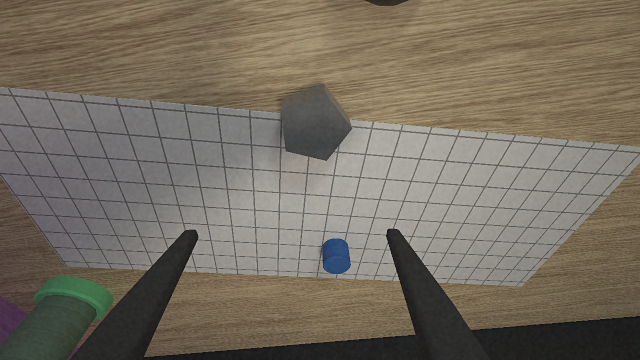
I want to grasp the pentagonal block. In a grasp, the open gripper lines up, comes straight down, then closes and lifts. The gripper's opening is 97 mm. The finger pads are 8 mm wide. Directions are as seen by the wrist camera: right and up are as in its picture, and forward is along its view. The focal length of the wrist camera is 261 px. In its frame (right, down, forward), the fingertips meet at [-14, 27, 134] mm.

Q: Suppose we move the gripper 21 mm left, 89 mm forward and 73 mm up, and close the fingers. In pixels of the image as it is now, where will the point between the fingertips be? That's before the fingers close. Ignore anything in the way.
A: [279, 126]

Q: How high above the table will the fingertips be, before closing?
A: 20 mm

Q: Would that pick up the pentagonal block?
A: No.
